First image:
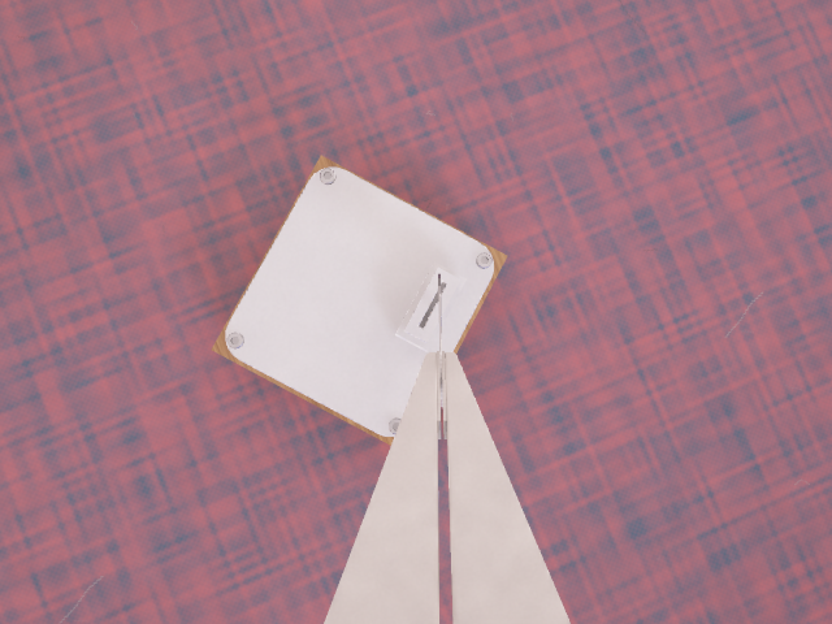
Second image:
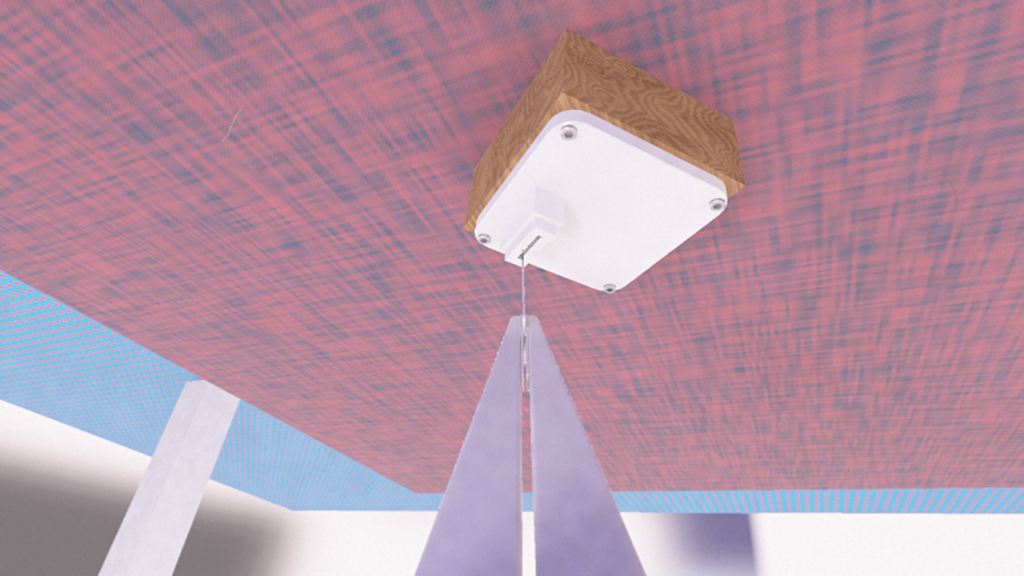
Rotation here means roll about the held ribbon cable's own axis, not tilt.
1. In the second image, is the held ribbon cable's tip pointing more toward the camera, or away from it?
away

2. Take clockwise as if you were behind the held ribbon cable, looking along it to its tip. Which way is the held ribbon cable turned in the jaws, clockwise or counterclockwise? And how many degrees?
0.0°

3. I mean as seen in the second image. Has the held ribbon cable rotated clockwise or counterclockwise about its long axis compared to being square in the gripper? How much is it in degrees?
0.0°

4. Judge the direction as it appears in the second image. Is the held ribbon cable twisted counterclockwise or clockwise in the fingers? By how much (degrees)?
0.0°
